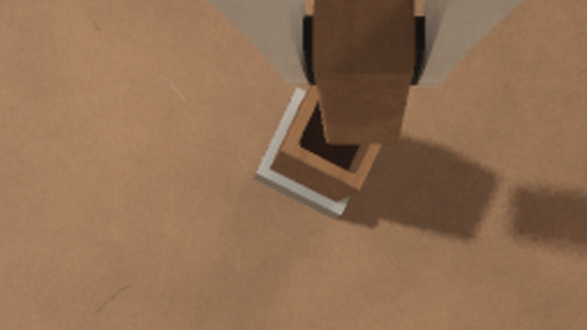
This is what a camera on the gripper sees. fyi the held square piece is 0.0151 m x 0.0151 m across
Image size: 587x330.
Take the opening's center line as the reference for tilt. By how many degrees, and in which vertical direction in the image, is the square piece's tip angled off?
4° down
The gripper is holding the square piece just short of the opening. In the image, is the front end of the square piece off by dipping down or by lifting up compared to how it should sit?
down
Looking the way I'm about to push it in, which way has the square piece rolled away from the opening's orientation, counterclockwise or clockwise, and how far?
Counterclockwise, 25°.
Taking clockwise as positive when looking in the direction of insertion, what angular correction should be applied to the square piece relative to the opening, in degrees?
25°
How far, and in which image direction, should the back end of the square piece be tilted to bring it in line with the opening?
10° to the right
